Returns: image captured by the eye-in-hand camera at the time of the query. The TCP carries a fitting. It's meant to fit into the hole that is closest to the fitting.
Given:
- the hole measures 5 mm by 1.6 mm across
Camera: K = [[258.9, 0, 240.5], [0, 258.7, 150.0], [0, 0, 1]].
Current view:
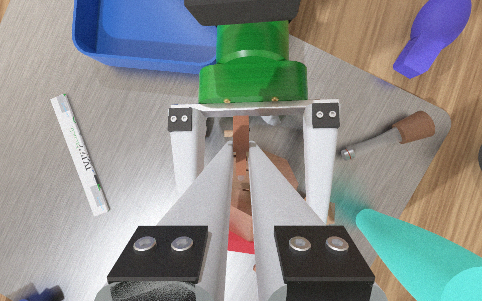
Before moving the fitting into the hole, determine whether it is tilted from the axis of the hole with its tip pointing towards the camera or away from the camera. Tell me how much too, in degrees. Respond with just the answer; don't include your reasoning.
away, 7°

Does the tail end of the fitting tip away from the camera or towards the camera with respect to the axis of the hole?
towards

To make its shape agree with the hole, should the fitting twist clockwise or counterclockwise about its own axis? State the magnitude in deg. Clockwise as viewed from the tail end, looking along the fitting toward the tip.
Unclear from this view: somewhere between 15° clockwise and 30° counterclockwise. A closer look or another angle would help.

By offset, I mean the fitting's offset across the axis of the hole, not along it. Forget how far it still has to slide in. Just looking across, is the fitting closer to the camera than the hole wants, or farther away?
farther away

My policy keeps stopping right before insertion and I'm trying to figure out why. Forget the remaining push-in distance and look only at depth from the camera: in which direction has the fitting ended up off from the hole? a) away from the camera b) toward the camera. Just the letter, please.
a

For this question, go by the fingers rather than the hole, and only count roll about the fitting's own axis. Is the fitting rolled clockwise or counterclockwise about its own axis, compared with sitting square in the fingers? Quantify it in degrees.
Can't tell exactly from this view: probably between 29° clockwise and 16° counterclockwise. I'd look again from closer, or from another side.

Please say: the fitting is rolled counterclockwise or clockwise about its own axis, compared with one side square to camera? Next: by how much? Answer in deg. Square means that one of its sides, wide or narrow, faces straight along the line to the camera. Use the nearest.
Unclear from this view: somewhere between 30° clockwise and 15° counterclockwise. I'd look again from closer, or from another side.
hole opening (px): (245, 190)
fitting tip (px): (240, 180)
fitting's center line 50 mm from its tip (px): (240, 138)
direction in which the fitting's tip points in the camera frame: [0.00, 0.58, 0.82]
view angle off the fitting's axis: 29°
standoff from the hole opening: 4.6 mm
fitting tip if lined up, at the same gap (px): (245, 186)
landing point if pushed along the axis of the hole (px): (240, 184)
